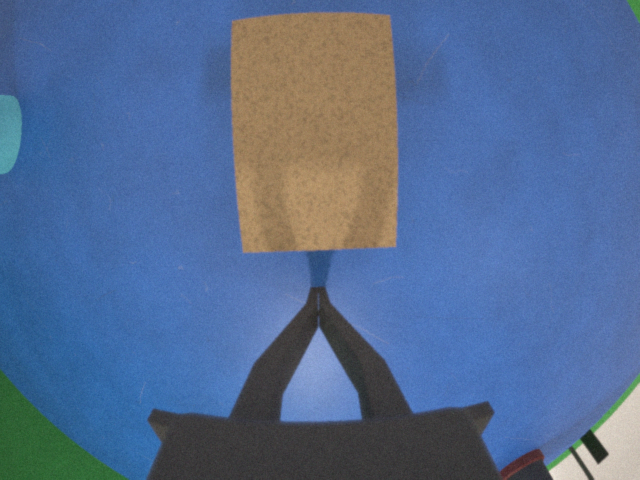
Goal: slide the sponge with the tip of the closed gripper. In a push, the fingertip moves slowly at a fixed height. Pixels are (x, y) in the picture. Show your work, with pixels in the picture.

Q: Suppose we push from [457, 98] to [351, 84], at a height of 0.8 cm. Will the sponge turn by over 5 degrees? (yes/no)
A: Center of mass: [314, 129]
Looking along the push, its line passes 2.5 cm right of the center of mass.
Pushing on the right turns it counterclockwise.
Answer: yes
